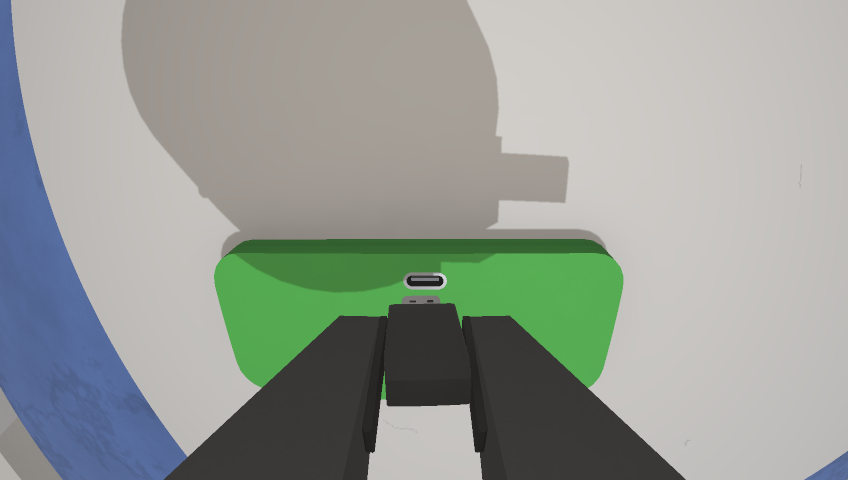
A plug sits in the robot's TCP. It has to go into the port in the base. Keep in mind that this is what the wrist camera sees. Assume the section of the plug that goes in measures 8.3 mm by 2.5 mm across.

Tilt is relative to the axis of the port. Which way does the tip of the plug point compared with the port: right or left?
Left
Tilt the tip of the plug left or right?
Right
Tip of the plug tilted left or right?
Left
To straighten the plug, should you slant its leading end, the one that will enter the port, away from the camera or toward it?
toward
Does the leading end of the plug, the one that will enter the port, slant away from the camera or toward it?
away
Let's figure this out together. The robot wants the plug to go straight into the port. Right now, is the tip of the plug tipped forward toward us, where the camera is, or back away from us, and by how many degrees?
Back away from us, 6 degrees.
